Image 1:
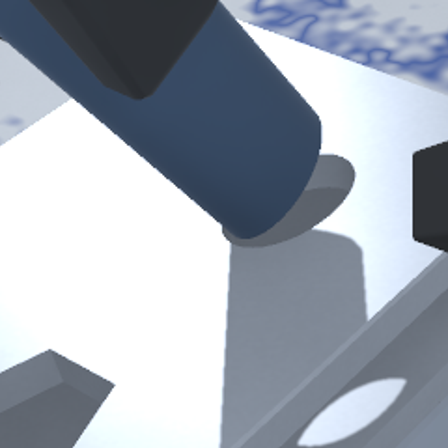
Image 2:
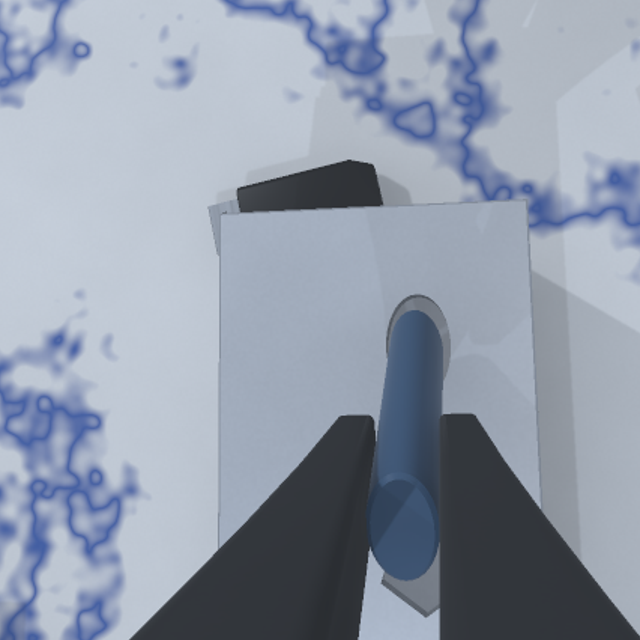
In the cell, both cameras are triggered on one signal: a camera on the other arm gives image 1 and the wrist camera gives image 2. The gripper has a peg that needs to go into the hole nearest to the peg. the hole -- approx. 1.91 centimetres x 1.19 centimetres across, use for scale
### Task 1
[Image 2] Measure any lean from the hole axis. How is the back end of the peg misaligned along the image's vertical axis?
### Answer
Tilted down
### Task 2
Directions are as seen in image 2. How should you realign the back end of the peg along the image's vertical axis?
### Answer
Tilt it up
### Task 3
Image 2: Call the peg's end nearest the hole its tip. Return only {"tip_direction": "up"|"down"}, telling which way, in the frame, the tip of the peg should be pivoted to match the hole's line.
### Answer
{"tip_direction": "down"}
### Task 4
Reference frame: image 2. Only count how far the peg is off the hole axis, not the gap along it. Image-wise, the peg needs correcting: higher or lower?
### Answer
Higher
